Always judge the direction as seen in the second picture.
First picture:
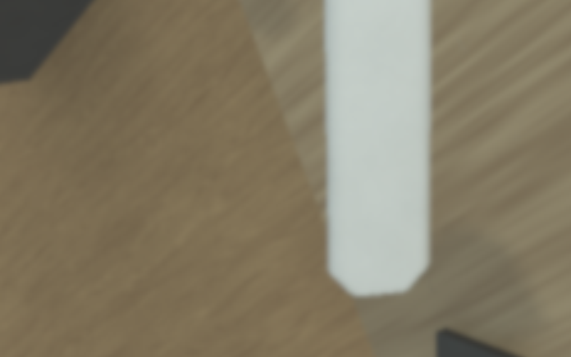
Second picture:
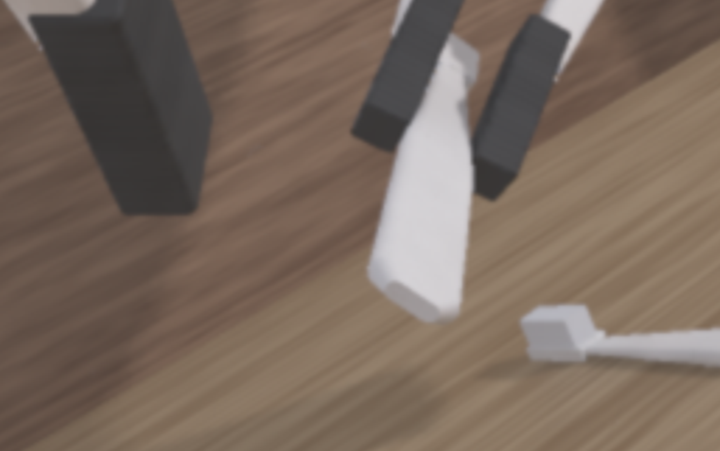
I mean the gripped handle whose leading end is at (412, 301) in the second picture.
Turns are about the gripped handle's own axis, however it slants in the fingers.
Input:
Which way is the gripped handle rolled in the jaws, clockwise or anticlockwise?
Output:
Clockwise
